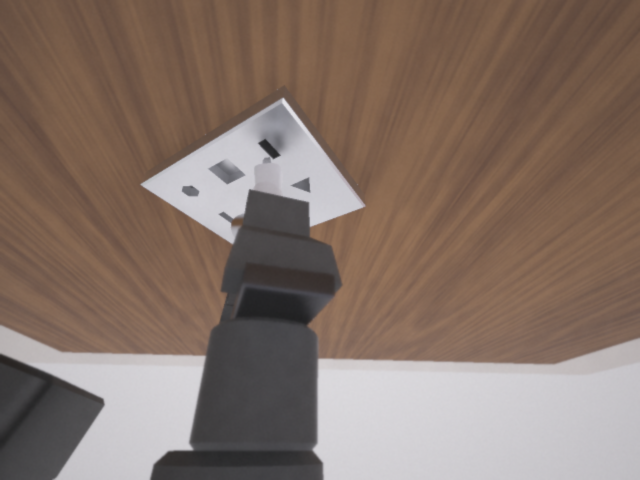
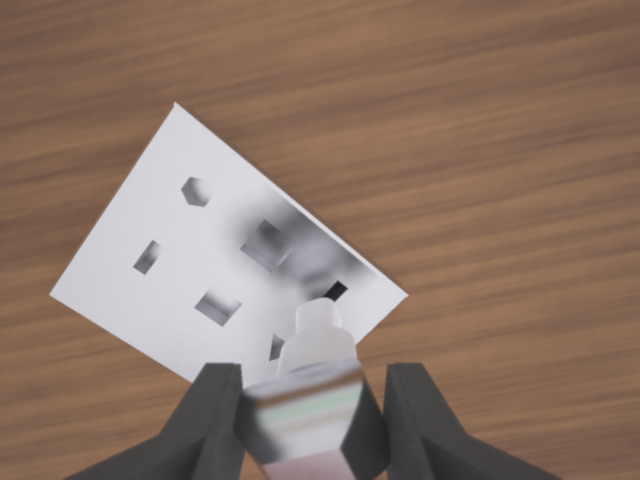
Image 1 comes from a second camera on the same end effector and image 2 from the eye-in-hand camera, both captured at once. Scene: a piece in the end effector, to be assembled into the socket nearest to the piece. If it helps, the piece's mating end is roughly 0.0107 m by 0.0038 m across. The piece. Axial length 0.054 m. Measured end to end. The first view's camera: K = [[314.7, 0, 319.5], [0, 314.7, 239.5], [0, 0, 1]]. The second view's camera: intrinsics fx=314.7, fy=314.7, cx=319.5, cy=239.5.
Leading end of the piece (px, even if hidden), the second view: (319, 304)
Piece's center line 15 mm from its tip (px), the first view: (268, 187)
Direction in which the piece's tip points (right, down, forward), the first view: [-0.07, -0.86, 0.50]
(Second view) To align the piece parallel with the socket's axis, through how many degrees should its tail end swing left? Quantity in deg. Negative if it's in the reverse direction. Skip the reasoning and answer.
-2
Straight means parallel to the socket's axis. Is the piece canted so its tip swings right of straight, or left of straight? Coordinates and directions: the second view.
Right
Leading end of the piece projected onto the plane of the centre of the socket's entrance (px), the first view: (269, 156)
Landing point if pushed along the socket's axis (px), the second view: (319, 298)
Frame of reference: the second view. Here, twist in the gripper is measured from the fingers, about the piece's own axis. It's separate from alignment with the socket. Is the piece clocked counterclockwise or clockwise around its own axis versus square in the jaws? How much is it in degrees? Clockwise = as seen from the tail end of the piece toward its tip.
Counterclockwise, 22 degrees
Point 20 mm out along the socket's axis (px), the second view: (335, 329)
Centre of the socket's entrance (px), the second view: (331, 296)
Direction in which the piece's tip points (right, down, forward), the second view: [0.03, -0.39, 0.92]
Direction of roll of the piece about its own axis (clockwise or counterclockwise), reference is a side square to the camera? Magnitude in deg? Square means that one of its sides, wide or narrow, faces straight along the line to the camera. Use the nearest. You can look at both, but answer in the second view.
Counterclockwise, 23 degrees
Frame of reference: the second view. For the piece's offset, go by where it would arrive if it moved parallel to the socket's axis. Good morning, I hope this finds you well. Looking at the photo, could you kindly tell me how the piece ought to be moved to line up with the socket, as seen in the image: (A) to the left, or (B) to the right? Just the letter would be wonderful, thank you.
B
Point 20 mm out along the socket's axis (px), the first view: (265, 179)
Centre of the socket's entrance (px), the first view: (269, 149)
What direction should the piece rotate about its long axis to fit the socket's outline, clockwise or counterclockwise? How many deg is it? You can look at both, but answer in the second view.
Counterclockwise, 29 degrees
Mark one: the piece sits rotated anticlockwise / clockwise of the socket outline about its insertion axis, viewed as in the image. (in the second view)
clockwise
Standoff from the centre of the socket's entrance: 4 mm
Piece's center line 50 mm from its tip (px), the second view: (312, 455)
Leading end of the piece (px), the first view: (268, 162)
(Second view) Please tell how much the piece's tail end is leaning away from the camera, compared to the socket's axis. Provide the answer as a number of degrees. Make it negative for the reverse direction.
+5
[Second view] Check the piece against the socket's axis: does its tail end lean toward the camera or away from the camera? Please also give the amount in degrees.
Away, 5 degrees
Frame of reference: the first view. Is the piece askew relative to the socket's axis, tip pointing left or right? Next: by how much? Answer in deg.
Left, 5 degrees
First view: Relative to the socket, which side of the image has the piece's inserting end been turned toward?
Left
